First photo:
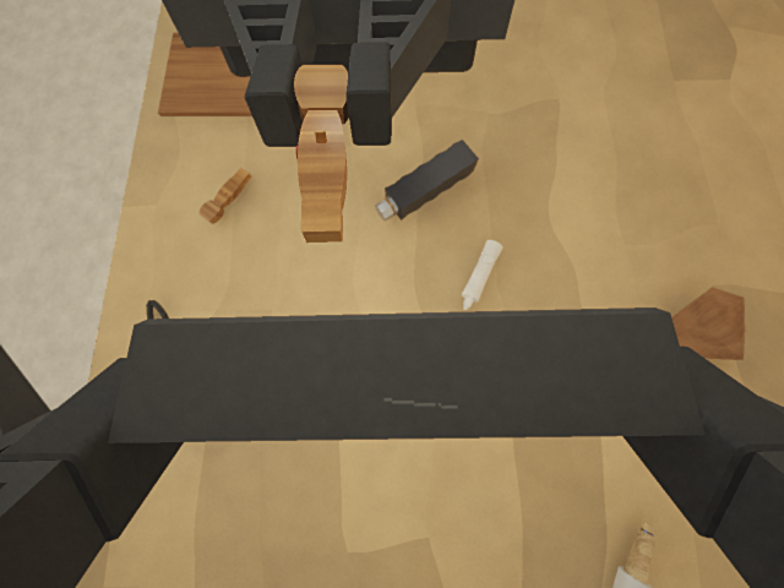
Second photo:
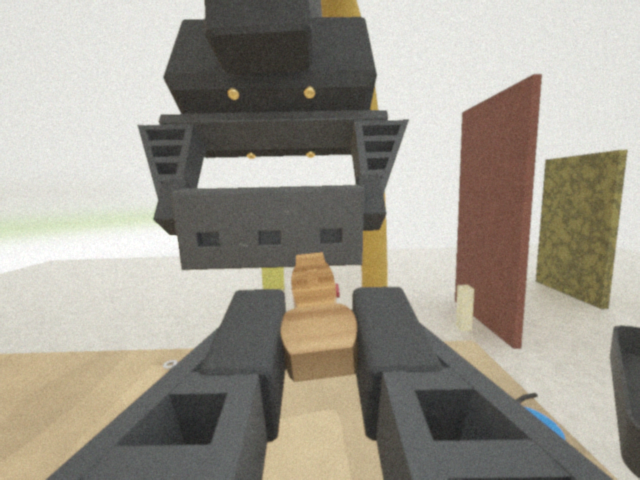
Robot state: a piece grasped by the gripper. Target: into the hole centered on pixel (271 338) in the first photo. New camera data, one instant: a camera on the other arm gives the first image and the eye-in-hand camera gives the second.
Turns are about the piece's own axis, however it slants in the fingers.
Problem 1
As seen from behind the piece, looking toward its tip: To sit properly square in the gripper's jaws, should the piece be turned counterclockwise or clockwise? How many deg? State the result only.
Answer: 4.1 degrees clockwise
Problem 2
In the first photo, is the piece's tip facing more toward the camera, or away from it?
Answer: Toward
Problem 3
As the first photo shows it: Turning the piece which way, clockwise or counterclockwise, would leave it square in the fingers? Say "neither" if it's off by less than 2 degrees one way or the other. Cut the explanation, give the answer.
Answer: Counterclockwise
